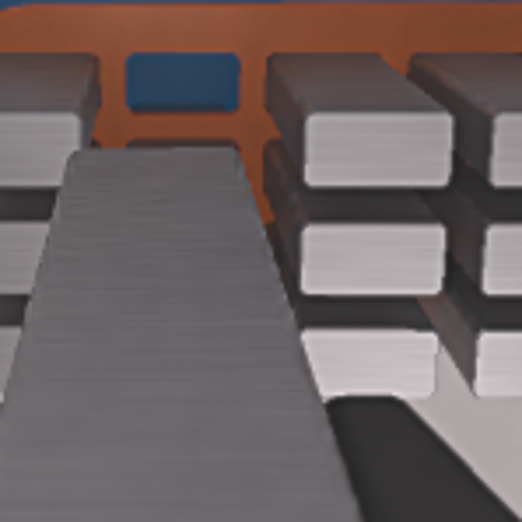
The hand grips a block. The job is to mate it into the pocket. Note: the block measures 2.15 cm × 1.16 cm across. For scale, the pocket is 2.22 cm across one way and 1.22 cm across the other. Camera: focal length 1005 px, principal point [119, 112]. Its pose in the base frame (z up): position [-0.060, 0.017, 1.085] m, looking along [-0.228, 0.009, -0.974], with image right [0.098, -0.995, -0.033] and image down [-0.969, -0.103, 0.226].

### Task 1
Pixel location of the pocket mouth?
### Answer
[182, 84]

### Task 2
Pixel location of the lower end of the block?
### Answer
[154, 192]

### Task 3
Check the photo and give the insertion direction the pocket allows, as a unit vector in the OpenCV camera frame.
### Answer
[0.03, -0.23, 0.97]

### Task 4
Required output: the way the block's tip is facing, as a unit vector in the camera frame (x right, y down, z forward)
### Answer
[0.02, -0.23, 0.97]

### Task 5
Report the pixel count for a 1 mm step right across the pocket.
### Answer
5.2

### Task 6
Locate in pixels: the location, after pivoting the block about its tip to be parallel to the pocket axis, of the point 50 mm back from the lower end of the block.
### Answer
[154, 389]

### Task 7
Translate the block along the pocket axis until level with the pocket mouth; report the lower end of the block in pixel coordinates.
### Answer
[153, 83]

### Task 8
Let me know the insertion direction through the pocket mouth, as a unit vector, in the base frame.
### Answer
[0.00, 0.00, -1.00]

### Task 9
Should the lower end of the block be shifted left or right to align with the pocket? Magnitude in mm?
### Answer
right, 5.6 mm

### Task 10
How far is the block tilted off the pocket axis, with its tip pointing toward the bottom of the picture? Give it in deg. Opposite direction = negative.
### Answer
0

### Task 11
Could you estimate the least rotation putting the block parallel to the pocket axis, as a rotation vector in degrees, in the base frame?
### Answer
[0, 0, 0]

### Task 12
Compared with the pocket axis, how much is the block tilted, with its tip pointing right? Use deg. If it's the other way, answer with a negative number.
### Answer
0

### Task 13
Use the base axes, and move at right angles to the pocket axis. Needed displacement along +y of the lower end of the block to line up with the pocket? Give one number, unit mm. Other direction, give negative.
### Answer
-5.6

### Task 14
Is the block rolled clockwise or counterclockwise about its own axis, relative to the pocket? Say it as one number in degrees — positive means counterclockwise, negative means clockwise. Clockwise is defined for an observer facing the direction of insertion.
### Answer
1

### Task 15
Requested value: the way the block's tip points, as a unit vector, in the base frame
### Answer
[0.00, 0.01, -1.00]
